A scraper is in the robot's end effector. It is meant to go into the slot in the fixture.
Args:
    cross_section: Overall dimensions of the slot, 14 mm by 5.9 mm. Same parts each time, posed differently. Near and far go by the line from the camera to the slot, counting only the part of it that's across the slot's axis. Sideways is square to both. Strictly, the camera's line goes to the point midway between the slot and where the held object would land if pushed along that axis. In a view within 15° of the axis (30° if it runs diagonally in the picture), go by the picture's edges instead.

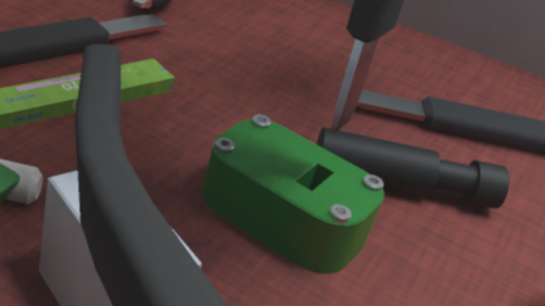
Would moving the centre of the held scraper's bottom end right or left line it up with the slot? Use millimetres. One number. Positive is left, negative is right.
2.3
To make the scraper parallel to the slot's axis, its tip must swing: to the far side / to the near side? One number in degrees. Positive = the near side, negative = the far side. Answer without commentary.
2
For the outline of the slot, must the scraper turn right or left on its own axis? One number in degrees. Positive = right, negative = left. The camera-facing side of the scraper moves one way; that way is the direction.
0
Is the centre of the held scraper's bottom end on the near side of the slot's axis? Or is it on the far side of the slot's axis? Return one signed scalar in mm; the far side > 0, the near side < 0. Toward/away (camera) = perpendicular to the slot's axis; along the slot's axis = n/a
1.1
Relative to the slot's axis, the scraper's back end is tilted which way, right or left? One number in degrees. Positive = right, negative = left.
-1

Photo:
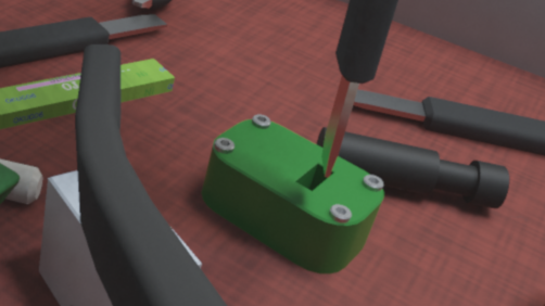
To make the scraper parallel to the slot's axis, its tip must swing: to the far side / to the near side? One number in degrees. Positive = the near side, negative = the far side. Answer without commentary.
0
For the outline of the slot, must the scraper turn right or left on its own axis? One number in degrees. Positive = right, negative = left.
-34
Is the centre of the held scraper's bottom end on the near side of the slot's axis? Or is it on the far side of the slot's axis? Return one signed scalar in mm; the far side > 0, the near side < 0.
-10.9
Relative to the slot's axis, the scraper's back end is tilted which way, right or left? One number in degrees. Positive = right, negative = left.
-2

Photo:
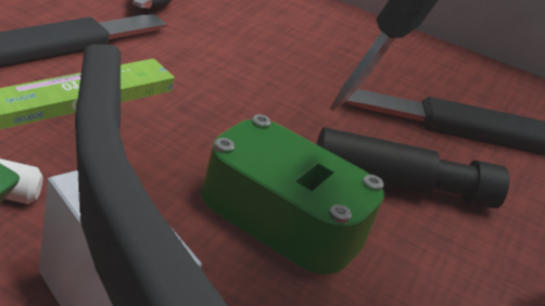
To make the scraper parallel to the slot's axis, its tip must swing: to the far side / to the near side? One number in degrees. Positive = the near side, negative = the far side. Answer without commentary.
6
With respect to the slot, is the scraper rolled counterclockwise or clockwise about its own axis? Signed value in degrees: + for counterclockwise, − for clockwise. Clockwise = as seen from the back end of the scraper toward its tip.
0
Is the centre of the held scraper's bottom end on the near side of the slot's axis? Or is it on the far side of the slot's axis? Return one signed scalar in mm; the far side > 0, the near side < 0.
11.5
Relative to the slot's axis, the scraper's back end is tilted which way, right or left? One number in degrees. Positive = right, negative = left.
14

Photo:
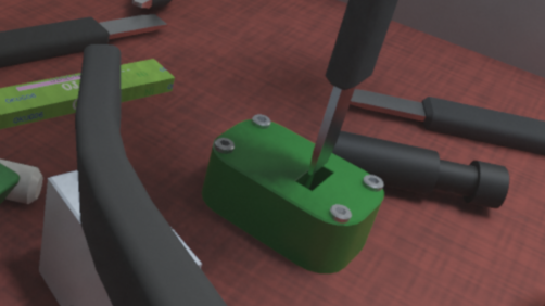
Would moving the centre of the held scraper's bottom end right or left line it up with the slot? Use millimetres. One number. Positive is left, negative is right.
0.0
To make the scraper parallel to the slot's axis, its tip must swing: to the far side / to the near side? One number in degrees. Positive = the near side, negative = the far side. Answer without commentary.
0
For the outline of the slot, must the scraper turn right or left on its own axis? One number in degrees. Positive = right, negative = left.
0
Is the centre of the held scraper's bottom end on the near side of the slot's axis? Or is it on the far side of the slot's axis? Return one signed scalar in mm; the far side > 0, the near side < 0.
0.0
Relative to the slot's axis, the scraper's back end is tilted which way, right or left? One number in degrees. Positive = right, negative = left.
0
